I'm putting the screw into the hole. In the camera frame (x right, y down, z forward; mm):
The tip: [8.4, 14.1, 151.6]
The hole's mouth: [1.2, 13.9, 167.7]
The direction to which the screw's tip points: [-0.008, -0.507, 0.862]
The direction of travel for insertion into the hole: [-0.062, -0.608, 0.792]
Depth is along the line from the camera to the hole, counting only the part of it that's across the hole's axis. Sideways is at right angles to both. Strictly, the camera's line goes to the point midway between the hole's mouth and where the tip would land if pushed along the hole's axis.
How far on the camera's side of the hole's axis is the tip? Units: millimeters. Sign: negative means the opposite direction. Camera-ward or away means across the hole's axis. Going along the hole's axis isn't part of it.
8.9
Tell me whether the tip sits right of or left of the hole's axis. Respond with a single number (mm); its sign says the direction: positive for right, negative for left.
7.4
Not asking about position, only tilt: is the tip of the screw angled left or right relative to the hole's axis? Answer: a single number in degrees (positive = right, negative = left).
2
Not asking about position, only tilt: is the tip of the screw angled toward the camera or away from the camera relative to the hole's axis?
Away
